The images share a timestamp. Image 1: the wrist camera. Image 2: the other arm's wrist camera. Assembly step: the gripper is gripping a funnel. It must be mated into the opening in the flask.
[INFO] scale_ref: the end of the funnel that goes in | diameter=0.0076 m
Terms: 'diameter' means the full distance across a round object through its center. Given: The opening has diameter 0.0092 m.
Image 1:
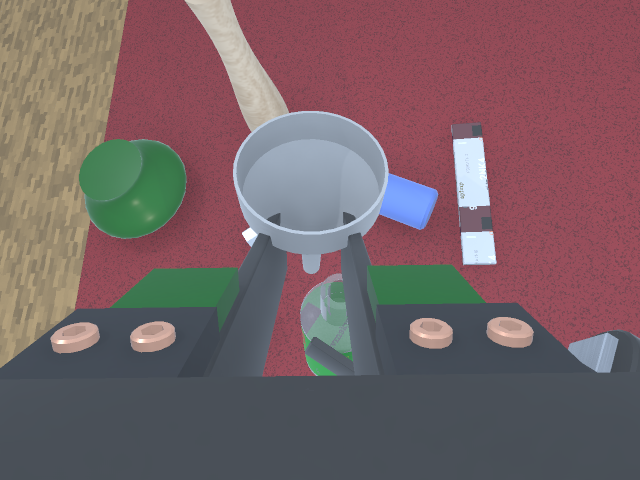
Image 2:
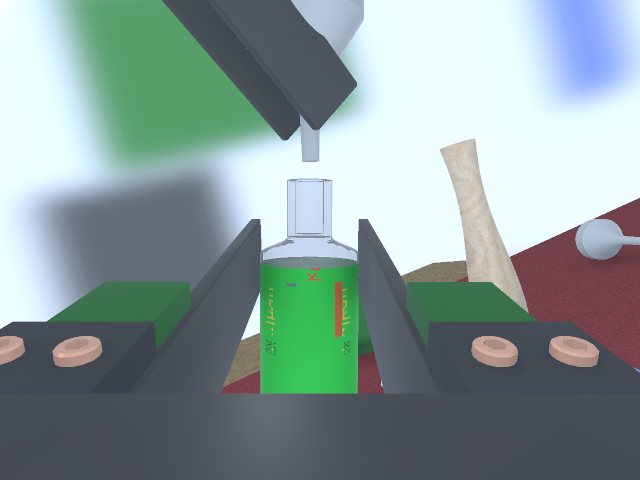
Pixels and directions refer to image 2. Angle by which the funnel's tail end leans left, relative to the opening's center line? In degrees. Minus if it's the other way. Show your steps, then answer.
Tip at (310, 161)
50 mm back along its center line: (308, 11)
If it were straight, that would be at (310, 14)
The difference has a component of 2.9 px left
At about 2.93 px/mm, that's 2.9 / 2.93 = 1.0 mm
Its tail end leans asin(1.0 / 50) = 1° that way, so its tip points right
So: 1
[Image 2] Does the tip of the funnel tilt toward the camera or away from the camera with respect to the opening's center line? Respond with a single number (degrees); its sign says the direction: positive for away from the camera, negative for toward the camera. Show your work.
Tip at (310, 161)
50 mm back along its center line: (308, 11)
If it were straight, that would be at (310, 14)
The difference has a component of 2.8 px toward the camera
At about 1.41 px/mm, that's 2.8 / 1.41 = 2.0 mm
Its tail end leans asin(2.0 / 50) = 2° that way, so its tip points away from the camera
So: 2
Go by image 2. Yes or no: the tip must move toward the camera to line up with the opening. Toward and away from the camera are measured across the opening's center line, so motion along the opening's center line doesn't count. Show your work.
Image 2: tip at (310, 161), opening at (309, 180)
Image 1: tip at (311, 266), opening at (339, 291)
Let g be the gap along the axis, d the offset away from image 2's camera, and s the offset to the right in image 2
s ≈ 0.3 mm
In image 2 it looks 6.6 mm out along the axis: 1.0 g - 0.08 d = 6.6
In image 1 it looks -11.2 mm across the axis (right is positive): -0.91 d + 0.42 s = -11.2
Solving: g = 7.6 mm, d = 12.4 mm
So: yes
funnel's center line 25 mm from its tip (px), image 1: (311, 232)
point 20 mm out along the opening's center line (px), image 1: (341, 266)
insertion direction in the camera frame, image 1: [0.01, 0.51, 0.86]
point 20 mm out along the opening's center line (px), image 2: (309, 117)
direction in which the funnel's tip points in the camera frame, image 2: [0.02, 0.99, 0.11]
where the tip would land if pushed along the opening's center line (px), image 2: (310, 183)
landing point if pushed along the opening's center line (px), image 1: (311, 275)
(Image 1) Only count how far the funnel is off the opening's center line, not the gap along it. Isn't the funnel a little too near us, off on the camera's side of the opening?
No
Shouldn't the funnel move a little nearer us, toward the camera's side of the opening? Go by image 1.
Yes
